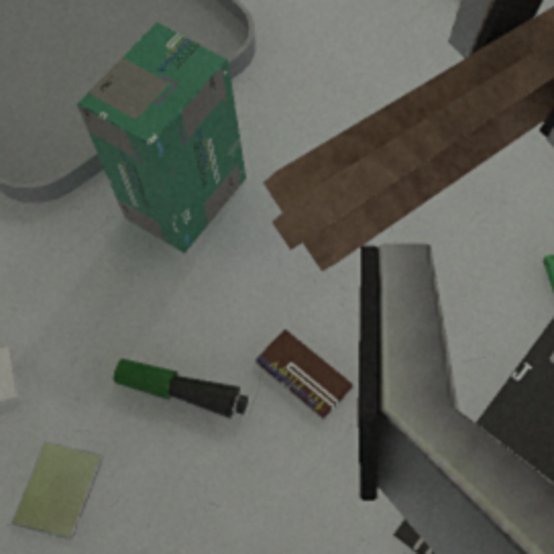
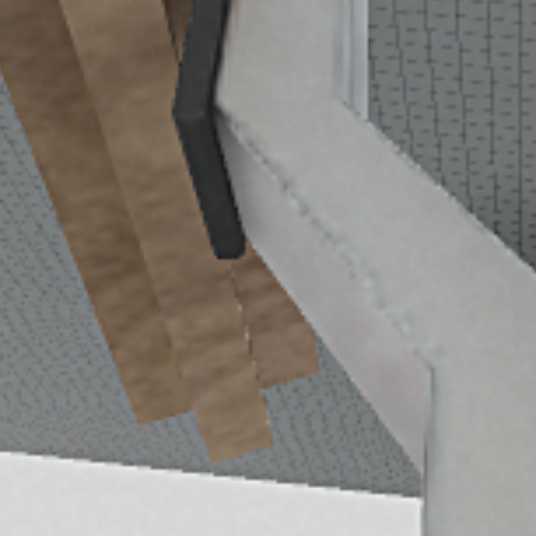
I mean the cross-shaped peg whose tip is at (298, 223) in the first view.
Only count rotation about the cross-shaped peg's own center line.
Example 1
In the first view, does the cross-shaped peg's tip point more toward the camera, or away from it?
Toward
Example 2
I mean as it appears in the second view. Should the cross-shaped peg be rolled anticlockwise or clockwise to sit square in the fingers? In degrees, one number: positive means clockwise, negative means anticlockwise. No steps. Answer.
18.6
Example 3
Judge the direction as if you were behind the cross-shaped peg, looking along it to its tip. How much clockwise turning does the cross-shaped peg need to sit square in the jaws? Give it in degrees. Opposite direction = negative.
18.6
